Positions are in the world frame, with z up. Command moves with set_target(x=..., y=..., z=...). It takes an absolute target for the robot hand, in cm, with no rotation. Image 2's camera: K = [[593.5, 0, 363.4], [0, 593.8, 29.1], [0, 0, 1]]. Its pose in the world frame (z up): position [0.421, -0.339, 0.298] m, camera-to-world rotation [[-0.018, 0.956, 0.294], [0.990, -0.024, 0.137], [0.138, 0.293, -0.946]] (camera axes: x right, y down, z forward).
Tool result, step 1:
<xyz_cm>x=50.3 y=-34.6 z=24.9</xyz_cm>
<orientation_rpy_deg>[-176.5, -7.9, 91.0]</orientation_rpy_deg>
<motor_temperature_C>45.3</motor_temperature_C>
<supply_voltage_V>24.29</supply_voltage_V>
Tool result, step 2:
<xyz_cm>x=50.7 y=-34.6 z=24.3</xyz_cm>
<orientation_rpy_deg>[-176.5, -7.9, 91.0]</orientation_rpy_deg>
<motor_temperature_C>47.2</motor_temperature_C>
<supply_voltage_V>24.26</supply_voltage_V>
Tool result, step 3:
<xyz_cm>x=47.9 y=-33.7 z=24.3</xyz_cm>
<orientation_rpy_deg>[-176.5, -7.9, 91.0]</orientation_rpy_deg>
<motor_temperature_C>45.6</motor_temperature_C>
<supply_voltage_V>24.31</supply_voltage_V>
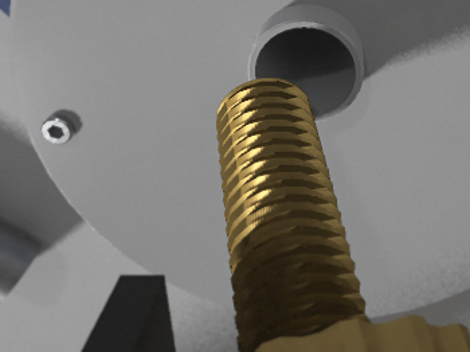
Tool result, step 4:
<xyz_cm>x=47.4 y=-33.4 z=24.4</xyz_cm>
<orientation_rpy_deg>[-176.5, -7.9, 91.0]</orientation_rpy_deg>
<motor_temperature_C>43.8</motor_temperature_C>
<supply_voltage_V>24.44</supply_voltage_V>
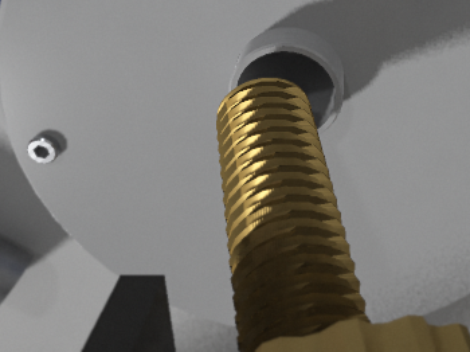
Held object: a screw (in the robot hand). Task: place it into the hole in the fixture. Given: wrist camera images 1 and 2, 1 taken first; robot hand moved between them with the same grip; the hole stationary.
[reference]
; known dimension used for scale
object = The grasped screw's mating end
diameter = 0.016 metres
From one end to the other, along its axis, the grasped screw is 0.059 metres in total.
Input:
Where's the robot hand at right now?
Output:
x=47.4 y=-33.4 z=24.4
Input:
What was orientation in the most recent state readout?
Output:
[-176.5, -7.9, 91.0]
